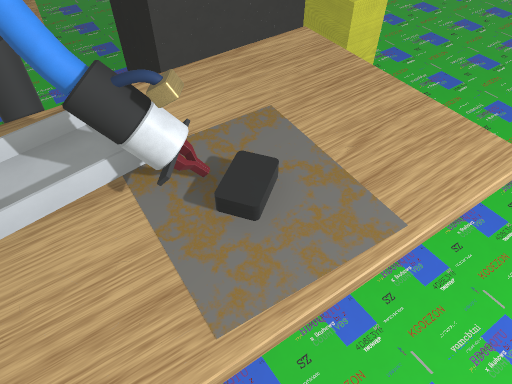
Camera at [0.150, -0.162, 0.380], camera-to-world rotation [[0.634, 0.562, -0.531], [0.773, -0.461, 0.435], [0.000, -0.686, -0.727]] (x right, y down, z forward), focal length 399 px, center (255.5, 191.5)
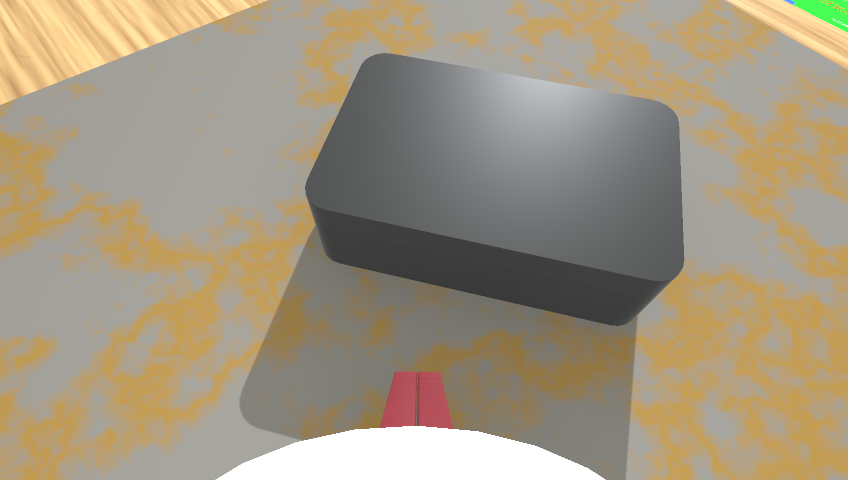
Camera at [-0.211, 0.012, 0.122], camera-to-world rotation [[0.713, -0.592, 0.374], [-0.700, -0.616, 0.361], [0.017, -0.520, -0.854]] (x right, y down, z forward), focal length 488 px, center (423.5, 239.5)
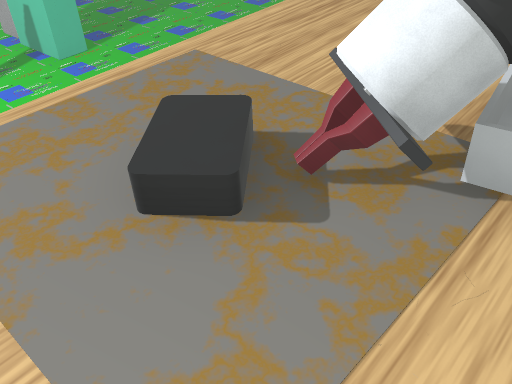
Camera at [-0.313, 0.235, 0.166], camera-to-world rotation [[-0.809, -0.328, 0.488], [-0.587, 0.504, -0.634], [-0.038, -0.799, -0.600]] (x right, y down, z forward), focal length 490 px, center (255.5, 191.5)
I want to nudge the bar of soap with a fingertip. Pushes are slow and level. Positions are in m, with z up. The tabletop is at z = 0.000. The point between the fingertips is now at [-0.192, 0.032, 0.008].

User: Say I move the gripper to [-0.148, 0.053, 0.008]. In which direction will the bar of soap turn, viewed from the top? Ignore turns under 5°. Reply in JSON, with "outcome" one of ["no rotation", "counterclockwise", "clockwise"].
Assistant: {"outcome": "no rotation"}
